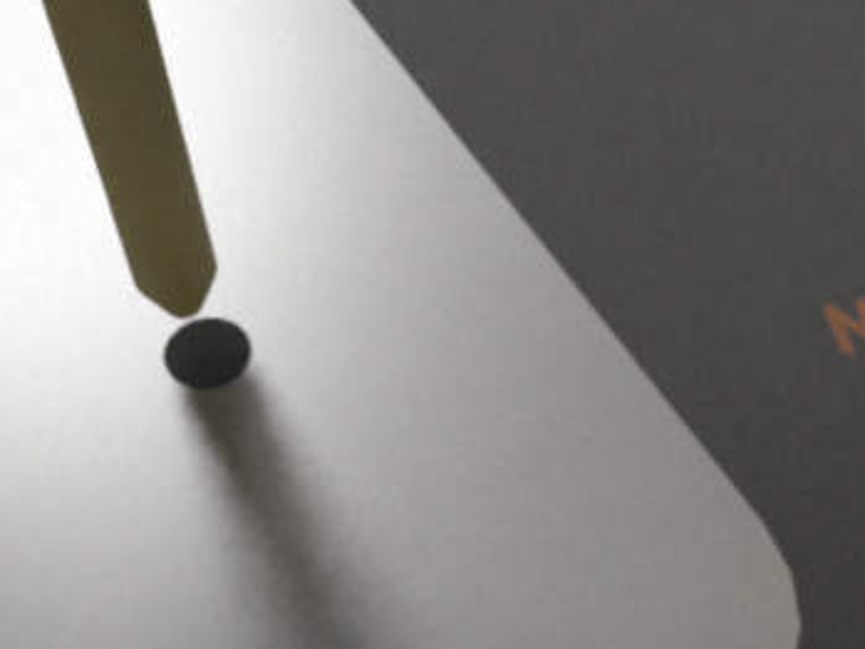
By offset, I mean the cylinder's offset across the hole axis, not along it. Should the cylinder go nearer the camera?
Yes
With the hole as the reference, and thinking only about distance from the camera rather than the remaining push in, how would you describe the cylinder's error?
Further from the camera than the target
